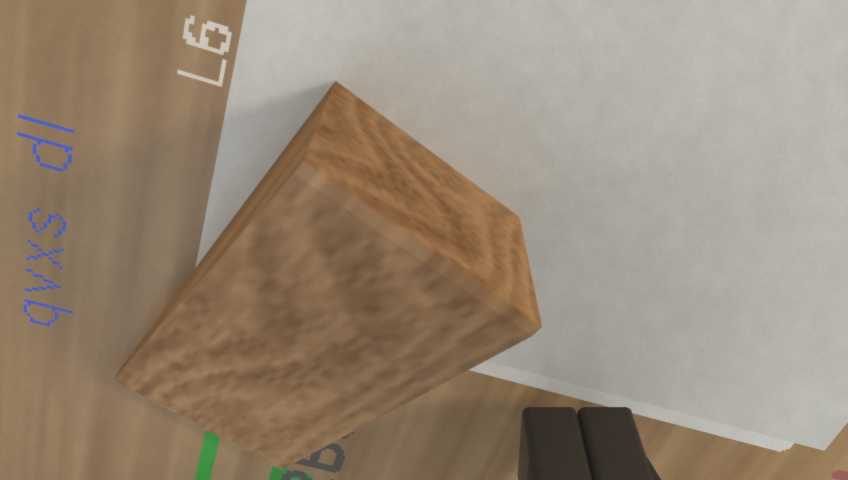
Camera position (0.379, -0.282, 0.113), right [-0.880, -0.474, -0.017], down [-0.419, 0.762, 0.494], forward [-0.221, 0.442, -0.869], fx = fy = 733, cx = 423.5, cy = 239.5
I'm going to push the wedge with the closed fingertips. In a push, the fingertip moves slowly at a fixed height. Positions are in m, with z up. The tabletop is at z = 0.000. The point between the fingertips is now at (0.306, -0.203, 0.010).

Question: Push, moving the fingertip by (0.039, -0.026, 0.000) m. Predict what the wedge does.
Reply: It slides, and turns counterclockwise by about 25° (seen from above).

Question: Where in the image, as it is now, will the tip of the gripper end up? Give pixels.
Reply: (460, 258)
